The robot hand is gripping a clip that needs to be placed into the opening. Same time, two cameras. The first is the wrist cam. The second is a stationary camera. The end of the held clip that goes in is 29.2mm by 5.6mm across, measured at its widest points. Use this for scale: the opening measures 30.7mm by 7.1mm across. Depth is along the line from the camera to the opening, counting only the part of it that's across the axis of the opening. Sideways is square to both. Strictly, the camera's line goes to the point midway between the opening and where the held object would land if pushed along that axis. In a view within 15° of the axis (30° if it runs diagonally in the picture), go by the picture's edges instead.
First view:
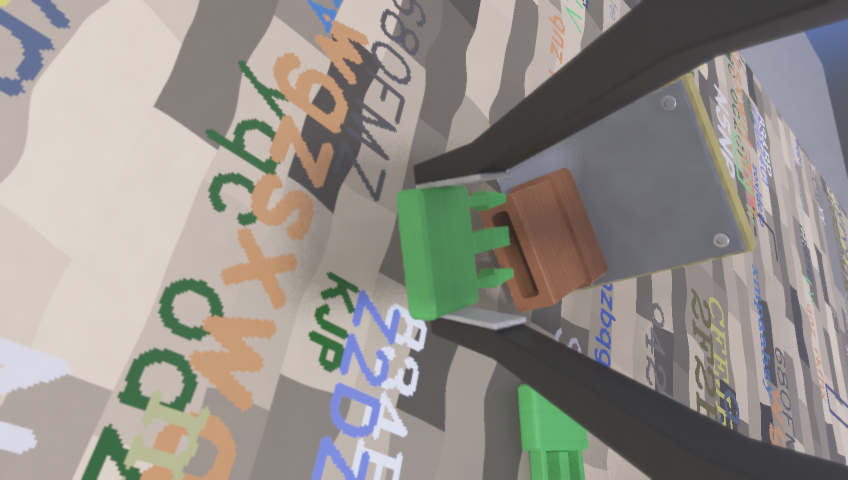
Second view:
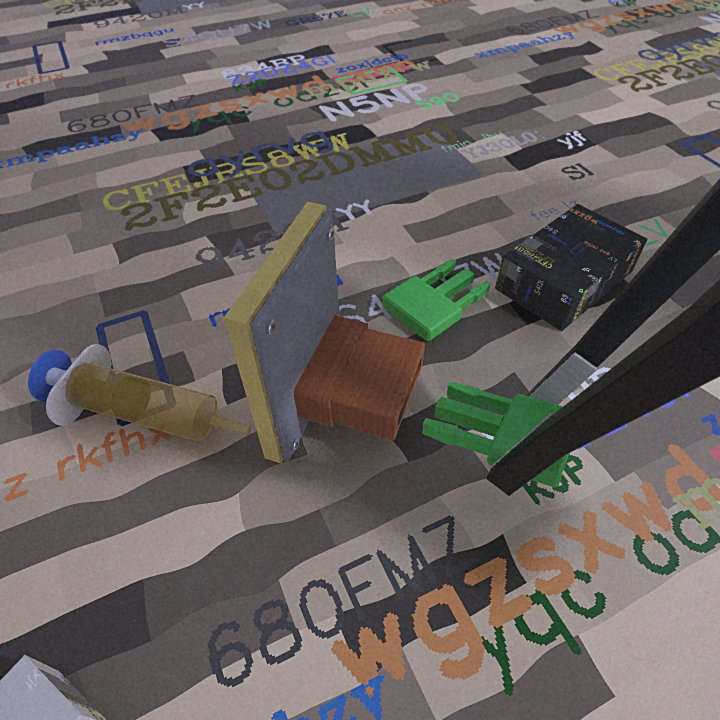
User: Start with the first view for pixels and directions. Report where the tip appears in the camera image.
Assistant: (501, 235)
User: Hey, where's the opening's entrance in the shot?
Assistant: (515, 255)
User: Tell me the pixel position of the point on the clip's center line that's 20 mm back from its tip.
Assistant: (469, 243)
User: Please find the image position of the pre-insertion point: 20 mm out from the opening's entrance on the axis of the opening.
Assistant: (482, 273)
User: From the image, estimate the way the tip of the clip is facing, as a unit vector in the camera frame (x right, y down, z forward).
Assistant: [0.57, -0.11, 0.82]
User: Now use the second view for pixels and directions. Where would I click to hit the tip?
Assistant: (437, 406)
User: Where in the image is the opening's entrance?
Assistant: (410, 390)
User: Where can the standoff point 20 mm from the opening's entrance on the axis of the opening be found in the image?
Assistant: (460, 404)
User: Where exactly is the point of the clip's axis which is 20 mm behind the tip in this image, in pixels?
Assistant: (490, 423)
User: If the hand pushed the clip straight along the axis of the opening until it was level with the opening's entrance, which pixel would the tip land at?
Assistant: (404, 397)
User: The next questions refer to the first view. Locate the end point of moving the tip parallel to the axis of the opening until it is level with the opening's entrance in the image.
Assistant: (521, 226)
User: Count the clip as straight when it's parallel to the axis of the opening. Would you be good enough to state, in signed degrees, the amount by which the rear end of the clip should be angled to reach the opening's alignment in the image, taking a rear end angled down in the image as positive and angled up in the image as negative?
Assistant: +6°
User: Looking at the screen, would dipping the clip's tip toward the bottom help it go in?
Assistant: No
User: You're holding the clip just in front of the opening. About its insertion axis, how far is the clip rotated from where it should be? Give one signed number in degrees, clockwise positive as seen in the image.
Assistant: +13°
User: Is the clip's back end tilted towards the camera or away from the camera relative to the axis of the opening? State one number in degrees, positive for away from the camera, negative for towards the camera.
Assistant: -8
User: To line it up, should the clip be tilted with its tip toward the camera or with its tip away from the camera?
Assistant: Tilt it 8° with its tip toward the camera.
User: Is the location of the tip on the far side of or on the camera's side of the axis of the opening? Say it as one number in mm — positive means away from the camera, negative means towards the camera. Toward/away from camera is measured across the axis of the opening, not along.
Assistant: -7.8
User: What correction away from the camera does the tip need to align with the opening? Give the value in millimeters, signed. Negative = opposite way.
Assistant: 7.8
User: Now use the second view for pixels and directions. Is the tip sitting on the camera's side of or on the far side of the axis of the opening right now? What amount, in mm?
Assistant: 10.4 mm to the camera's side
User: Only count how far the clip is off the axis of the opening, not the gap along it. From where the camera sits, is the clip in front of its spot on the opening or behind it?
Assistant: in front
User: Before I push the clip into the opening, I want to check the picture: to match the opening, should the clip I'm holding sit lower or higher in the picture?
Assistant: higher
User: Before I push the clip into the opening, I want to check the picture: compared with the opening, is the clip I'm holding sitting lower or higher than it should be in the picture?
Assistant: lower
